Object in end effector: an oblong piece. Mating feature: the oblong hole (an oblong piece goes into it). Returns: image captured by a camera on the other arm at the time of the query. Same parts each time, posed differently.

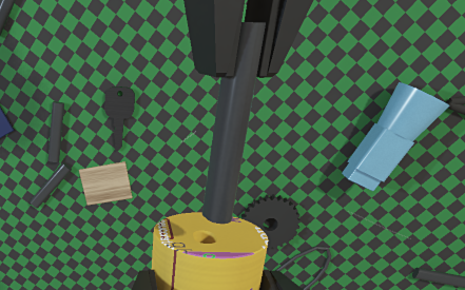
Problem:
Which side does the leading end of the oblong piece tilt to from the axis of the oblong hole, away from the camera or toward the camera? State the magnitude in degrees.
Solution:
0°
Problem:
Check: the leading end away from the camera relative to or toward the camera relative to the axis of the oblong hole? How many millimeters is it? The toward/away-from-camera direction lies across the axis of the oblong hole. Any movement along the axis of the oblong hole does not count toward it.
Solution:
Toward, 8.4 mm
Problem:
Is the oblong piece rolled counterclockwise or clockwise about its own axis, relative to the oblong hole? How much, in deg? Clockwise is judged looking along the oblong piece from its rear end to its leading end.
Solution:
Counterclockwise, 16°
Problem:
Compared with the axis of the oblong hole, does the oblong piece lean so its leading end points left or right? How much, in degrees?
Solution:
Left, 2°
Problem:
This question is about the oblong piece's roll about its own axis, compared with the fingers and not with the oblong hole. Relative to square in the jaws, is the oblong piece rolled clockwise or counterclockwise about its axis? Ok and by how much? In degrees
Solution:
Clockwise, 2°

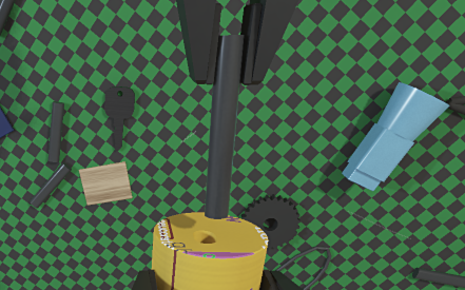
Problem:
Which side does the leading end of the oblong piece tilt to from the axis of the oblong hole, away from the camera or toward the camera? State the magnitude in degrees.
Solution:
Toward, 1°
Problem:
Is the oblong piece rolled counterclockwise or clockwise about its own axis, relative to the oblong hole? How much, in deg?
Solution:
Clockwise, 17°
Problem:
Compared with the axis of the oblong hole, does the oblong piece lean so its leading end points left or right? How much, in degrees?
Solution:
Right, 2°
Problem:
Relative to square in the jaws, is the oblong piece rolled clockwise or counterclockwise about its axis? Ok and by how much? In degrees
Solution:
Clockwise, 17°

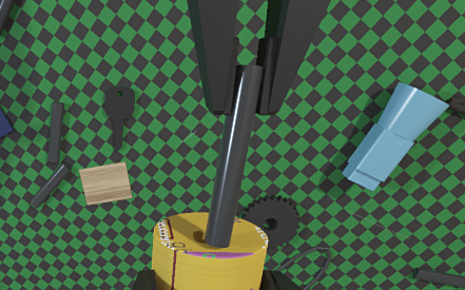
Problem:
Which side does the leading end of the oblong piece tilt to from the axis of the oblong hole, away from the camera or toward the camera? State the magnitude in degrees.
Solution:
Toward, 9°
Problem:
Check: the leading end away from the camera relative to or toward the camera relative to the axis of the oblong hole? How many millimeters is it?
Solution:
Toward, 5.0 mm
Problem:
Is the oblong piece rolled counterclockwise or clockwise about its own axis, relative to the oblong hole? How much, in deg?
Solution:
0°
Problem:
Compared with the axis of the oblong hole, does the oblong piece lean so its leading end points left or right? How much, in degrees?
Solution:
Left, 3°
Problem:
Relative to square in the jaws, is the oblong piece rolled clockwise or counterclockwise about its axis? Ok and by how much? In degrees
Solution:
0°

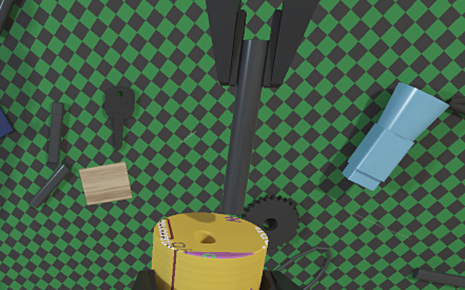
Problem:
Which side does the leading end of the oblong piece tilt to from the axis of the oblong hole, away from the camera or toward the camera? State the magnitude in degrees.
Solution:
0°
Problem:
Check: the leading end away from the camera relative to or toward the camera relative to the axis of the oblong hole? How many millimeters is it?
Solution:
Away, 8.0 mm
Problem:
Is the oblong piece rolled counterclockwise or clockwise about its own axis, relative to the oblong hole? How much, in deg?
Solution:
Clockwise, 13°
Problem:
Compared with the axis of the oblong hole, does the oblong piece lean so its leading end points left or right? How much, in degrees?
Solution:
0°
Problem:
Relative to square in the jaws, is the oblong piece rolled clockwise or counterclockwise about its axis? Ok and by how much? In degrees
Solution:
Counterclockwise, 4°

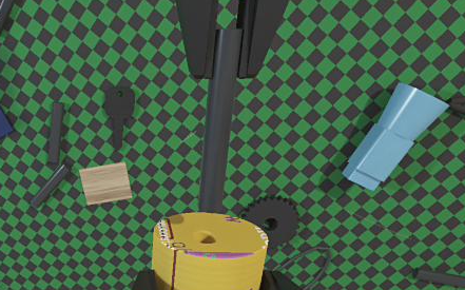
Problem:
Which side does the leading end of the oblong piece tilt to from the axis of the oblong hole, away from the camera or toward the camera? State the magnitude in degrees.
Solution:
Away, 1°
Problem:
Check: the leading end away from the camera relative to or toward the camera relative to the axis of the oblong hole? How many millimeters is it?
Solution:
Away, 1.5 mm
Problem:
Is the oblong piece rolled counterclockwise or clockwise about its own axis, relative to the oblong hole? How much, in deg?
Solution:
Clockwise, 2°
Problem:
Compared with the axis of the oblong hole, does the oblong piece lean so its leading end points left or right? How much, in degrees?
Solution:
Right, 1°
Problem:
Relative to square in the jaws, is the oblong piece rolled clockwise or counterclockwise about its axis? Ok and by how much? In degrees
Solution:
0°

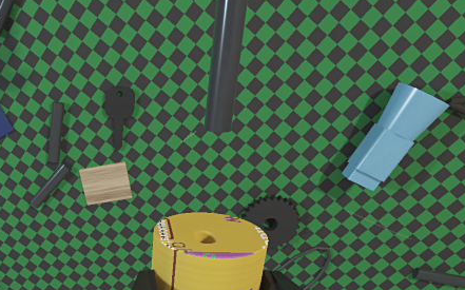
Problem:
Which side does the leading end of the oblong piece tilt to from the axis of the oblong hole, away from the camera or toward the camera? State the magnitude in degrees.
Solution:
0°
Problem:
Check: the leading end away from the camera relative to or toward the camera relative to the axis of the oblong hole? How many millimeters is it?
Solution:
0.0 mm
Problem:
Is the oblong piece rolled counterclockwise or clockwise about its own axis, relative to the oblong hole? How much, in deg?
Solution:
0°
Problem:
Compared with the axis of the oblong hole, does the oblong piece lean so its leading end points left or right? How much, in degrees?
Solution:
0°

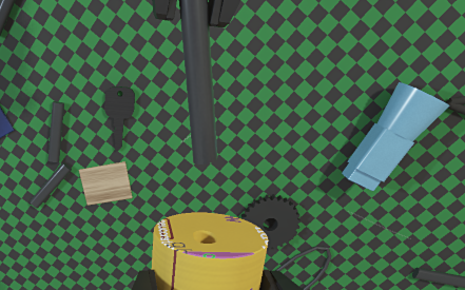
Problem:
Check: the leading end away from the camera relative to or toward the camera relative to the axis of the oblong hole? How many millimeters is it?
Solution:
Away, 5.5 mm
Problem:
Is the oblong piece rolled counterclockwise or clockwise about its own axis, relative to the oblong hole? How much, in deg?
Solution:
Clockwise, 17°
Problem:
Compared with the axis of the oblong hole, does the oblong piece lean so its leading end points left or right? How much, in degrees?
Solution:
Right, 10°

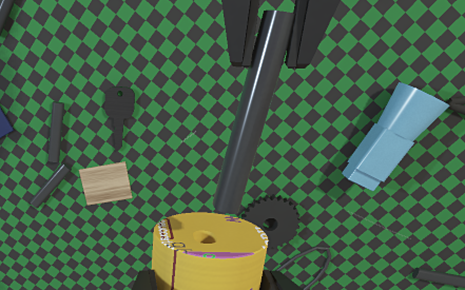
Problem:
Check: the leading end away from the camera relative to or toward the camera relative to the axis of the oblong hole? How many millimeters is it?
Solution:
Toward, 7.1 mm
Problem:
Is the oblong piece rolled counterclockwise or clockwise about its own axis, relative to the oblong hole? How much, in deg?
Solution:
Clockwise, 2°
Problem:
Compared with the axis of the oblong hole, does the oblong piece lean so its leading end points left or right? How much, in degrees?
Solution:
Left, 8°
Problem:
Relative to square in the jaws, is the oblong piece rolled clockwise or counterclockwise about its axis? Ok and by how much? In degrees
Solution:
Counterclockwise, 13°
